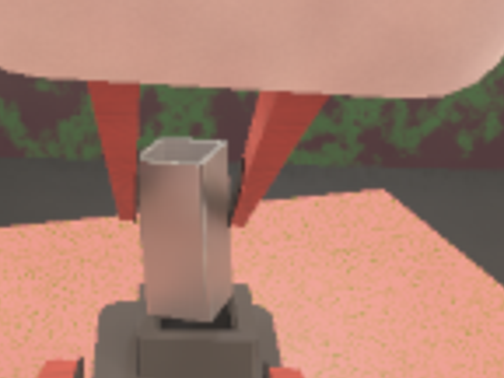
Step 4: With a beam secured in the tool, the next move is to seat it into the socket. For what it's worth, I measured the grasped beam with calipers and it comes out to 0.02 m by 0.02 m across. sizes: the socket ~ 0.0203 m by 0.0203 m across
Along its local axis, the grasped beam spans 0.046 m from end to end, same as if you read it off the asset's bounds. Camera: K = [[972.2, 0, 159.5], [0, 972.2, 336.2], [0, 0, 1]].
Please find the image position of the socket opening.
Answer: (195, 309)

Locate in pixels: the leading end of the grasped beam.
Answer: (190, 302)

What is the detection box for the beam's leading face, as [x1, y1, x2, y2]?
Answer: [145, 283, 234, 322]

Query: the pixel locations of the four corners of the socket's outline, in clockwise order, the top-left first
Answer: (160, 292), (228, 293), (233, 328), (161, 327)

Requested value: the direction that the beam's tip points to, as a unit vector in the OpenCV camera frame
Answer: [0.07, 0.87, 0.48]

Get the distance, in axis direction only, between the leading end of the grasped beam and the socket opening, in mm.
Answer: 1.7

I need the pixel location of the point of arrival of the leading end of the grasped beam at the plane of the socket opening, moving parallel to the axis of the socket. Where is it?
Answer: (190, 307)

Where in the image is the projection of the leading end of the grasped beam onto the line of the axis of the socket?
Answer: (196, 304)

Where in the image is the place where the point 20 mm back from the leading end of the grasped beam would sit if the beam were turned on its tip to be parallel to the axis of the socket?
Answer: (193, 240)

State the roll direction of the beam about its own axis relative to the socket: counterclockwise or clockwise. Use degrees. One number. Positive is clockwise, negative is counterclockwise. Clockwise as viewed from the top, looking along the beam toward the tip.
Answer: 24

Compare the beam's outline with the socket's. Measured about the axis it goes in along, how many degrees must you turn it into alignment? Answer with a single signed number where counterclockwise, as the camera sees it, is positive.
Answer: +24 degrees

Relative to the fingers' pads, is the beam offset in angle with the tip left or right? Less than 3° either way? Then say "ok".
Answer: right

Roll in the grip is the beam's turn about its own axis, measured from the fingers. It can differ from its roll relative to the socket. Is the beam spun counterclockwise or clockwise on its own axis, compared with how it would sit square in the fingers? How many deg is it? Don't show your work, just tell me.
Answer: 24° clockwise

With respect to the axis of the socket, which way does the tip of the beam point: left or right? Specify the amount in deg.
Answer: 6° right

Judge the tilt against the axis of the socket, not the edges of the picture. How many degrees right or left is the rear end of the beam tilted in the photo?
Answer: 6° left.

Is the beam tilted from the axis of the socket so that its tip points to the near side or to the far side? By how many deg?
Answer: 2° to the near side
